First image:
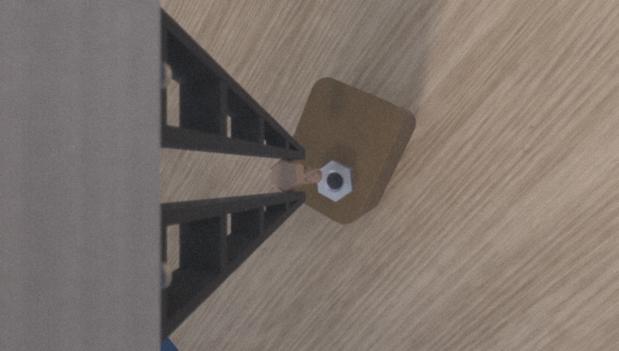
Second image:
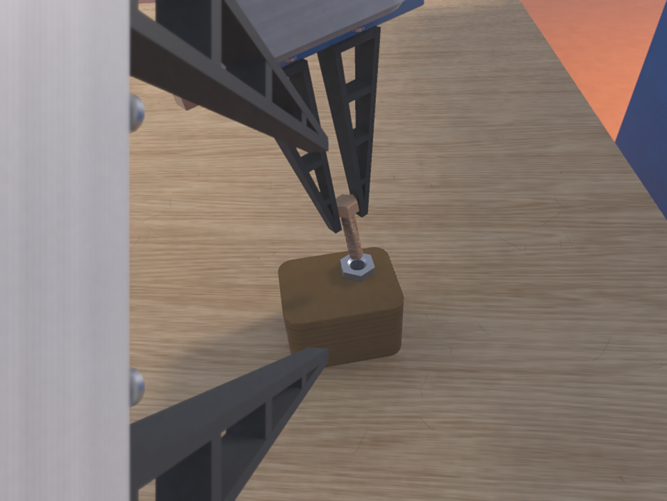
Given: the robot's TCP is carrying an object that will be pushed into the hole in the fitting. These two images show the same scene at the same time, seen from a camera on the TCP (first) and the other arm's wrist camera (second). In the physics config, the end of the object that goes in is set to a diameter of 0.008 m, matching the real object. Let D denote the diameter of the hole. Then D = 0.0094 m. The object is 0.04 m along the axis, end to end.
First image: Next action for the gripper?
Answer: Swing the object's tail end 4° toward the bottom of the picture and 7° further from the camera, pivoting on its tip. Shift the object 5.2 mm toward the bottom of the picture and 3.8 mm nearer to the camera. Then push it straight in.
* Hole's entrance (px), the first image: (333, 181)
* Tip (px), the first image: (315, 175)
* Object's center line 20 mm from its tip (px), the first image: (301, 175)
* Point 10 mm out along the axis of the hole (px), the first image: (326, 183)
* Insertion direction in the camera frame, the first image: [0.43, -0.09, 0.90]
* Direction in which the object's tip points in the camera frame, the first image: [0.34, 0.00, 0.94]
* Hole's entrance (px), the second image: (357, 263)
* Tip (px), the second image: (356, 255)
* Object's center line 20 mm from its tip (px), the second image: (350, 229)
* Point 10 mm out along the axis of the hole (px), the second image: (356, 251)
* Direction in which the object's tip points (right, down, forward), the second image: [0.19, 0.74, 0.64]
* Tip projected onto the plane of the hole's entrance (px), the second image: (356, 270)
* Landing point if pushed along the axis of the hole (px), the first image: (324, 173)
